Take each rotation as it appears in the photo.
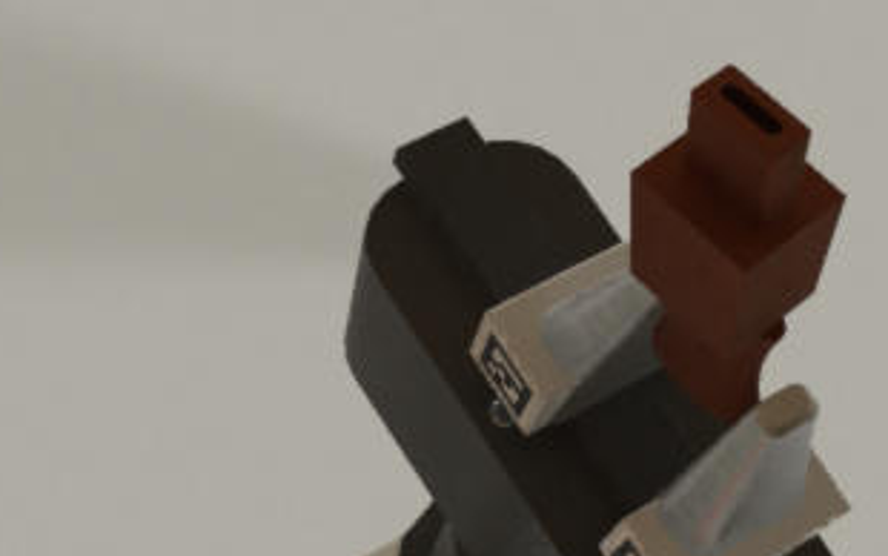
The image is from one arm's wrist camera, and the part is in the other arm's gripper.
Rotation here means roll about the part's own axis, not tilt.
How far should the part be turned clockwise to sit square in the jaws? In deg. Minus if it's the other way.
9

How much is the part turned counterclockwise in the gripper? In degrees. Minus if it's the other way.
9
